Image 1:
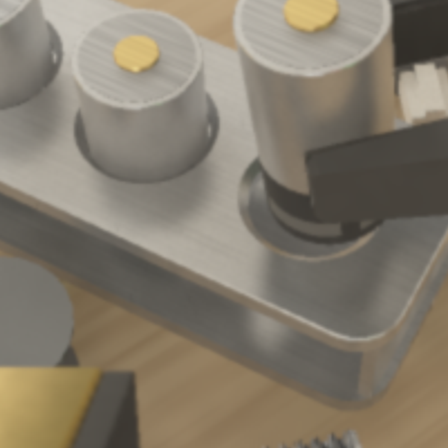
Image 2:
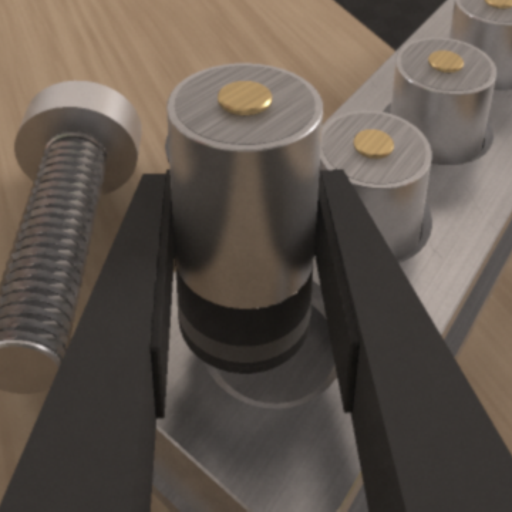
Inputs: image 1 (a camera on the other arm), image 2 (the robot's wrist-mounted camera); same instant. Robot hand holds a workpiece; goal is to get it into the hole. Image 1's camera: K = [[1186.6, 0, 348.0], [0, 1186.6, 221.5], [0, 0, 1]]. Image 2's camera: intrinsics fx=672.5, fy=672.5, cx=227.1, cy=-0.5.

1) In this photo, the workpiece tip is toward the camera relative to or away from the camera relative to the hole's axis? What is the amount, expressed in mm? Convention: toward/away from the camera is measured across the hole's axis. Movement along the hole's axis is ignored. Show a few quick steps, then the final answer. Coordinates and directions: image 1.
Image 1: tip at (331, 190), hole at (312, 197)
Image 2: tip at (244, 314), hole at (272, 332)
Let g be the gap along the axis, d the offset away from image 1's camera, and s the offset to the right in image 1
s ≈ 3.9 mm
In image 1 it looks 1.4 mm out along the axis: 0.57 g + 0.82 d - 0.01 s = 1.4
In image 2 it looks -5.7 mm across the axis (right is positive): 0.98 d - 0.21 s = -5.7
Solving: g = 9.7 mm, d = -5.0 mm
Answer: 5.0 mm toward

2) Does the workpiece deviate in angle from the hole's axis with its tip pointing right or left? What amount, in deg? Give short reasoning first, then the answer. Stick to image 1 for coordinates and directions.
Tip at (331, 190)
50 mm back along its center line: (311, 13)
If it were straight, that would be at (343, 16)
The difference has a component of 32.1 px left
At about 6.13 px/mm, that's 32.1 / 6.13 = 5.2 mm
Its tail end leans asin(5.2 / 50) = 6° that way, so its tip points right
Answer: 6 degrees right

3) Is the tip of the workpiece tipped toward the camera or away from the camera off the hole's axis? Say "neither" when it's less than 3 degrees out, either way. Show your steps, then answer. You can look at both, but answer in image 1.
Tip at (331, 190)
50 mm back along its center line: (311, 13)
If it were straight, that would be at (343, 16)
The difference has a component of 1.6 px away from the camera
At about 4.53 px/mm, that's 1.6 / 4.53 = 0.4 mm
Its tail end leans asin(0.4 / 50) = 0° that way
Answer: neither

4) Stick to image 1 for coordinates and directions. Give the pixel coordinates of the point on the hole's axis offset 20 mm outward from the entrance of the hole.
(314, 138)

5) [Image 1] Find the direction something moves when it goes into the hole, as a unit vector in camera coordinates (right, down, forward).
[-0.05, 0.55, 0.83]

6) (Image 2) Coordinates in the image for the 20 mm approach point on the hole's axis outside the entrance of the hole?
(272, 268)

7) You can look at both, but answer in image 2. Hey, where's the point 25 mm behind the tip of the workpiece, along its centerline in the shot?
(244, 216)

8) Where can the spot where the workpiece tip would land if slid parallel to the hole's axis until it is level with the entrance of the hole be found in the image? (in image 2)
(245, 344)

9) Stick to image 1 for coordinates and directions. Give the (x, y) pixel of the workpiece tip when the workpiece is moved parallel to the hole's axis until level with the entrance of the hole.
(330, 217)

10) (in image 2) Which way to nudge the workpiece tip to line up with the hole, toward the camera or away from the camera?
away

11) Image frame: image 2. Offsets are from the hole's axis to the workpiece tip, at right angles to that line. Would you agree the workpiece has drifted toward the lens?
Yes
